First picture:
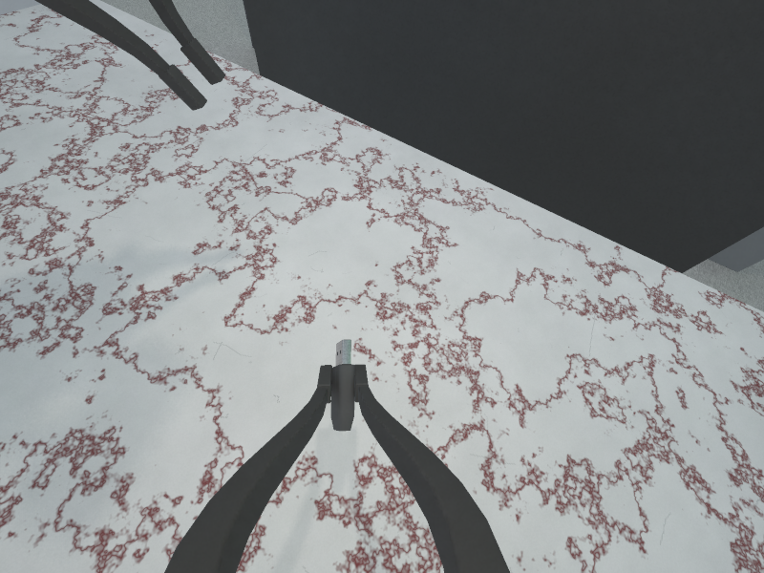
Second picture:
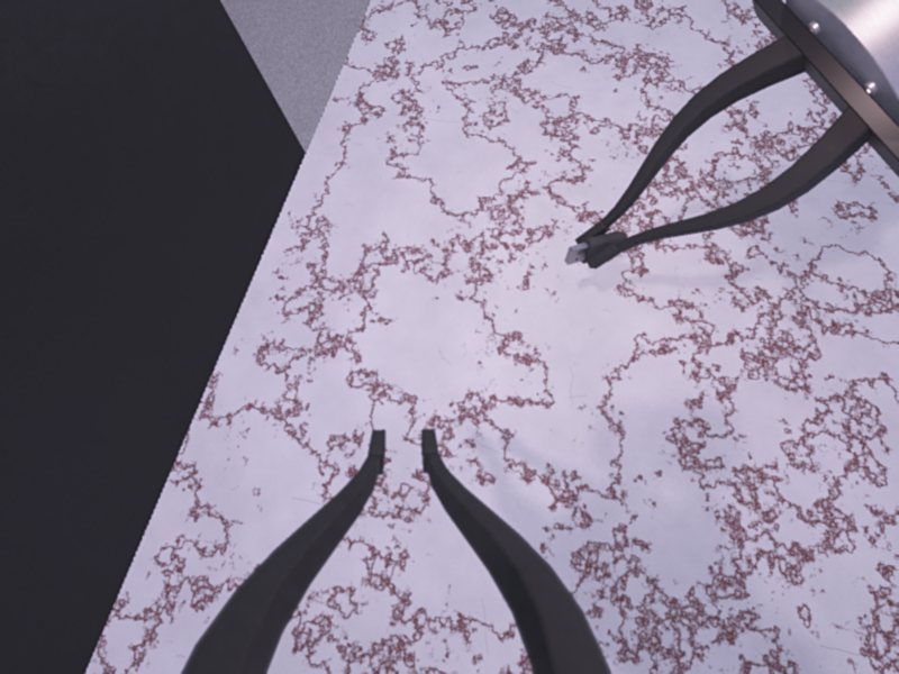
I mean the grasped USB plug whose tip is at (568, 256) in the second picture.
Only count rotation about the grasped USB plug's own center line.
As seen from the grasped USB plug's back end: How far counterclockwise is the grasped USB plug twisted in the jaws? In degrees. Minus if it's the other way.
-16.5

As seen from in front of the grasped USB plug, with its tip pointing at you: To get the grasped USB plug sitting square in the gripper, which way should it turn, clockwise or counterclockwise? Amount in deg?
16.5 degrees clockwise

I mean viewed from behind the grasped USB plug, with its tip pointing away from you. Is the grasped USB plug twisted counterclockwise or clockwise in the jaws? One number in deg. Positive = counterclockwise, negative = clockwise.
-16.5

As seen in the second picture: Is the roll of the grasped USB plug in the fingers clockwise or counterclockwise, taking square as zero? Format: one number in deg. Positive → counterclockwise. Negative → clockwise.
16.5
